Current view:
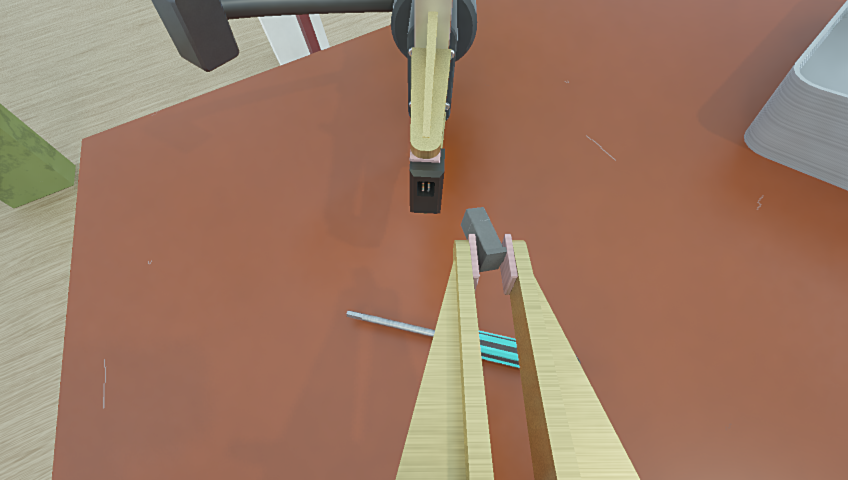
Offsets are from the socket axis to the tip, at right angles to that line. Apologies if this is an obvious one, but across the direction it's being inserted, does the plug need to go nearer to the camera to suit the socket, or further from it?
further
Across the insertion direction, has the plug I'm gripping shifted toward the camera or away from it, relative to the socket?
It has shifted toward the camera.
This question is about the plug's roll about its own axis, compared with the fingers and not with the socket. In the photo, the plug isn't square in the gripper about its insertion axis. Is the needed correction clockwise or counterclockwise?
Counterclockwise
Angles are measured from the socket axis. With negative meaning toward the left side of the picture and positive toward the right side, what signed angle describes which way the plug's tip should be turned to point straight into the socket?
+18°
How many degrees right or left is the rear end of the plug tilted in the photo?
18° right.
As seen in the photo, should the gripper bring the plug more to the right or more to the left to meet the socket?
It should bring it more to the left.
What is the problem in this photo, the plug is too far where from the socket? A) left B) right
B
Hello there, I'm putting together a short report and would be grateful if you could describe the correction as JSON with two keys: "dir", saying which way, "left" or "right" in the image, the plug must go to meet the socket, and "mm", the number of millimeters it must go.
{"dir": "left", "mm": 19}
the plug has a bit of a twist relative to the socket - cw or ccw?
cw
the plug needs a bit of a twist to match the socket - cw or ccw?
ccw
